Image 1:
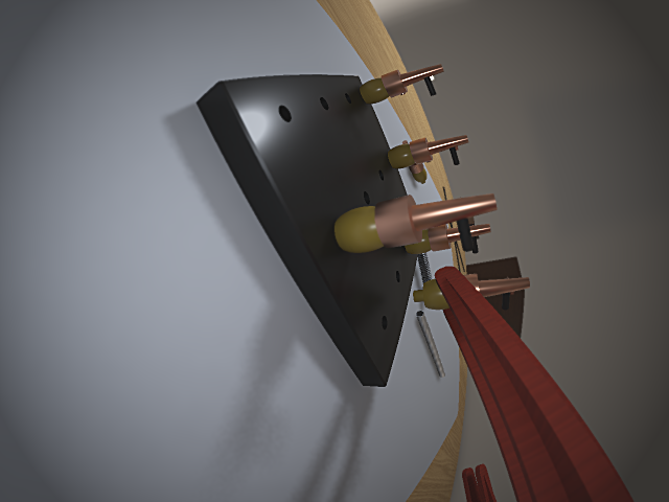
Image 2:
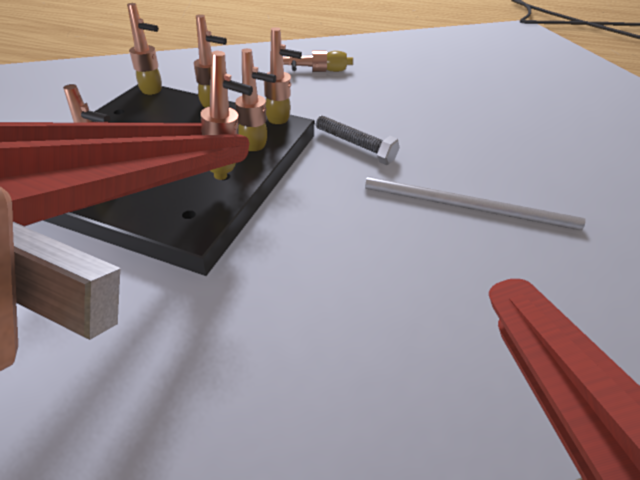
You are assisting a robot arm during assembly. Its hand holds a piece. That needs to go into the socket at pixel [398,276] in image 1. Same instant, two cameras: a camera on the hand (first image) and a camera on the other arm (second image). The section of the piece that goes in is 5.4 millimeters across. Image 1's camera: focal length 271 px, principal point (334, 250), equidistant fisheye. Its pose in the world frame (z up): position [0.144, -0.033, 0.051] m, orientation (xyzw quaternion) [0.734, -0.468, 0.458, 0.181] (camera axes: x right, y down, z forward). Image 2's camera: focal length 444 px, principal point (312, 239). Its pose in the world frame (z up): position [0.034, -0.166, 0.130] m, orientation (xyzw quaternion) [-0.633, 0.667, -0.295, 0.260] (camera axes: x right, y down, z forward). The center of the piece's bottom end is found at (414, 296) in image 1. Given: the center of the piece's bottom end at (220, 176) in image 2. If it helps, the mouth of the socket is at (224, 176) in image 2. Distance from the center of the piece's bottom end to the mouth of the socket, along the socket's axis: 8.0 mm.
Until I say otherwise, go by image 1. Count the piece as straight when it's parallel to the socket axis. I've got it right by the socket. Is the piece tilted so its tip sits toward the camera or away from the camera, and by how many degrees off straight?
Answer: Tip toward the camera, 6°
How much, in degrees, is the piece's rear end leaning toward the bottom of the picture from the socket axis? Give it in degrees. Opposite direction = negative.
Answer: 1
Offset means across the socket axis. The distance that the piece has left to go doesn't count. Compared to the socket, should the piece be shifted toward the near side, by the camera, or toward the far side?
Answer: Toward the far side, 4.5 mm.
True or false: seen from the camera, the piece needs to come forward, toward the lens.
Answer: False
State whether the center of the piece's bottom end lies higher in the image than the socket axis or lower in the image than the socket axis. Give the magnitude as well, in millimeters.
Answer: 9.8 mm lower
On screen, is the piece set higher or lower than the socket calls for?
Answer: lower
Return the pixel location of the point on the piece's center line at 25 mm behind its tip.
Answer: (470, 290)
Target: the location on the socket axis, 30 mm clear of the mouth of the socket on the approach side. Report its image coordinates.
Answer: (461, 267)
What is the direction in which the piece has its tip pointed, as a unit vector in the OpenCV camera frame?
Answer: [-0.89, 0.13, 0.43]
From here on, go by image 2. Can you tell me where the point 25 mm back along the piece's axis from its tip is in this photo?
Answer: (219, 122)
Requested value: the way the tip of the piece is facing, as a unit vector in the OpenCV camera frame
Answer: [-0.12, 0.74, 0.67]
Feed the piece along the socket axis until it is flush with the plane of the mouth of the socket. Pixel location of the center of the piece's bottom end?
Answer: (222, 191)
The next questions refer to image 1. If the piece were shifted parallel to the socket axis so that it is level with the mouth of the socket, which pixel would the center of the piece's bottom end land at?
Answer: (397, 298)
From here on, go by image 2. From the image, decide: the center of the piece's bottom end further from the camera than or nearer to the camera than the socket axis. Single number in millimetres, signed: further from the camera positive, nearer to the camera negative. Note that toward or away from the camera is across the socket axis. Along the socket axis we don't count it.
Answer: -10.7
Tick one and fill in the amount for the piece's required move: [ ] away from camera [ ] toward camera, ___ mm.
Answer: Away from camera, 10.7 mm
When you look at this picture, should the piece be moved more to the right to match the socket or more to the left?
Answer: right
